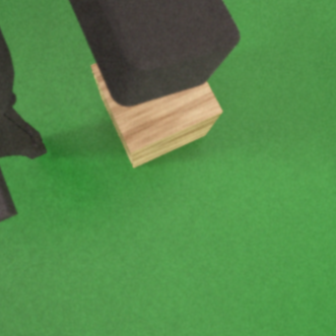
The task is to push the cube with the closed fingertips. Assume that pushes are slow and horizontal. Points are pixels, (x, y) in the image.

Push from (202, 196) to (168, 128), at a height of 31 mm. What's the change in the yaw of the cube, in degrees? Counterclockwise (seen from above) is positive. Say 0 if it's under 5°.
0
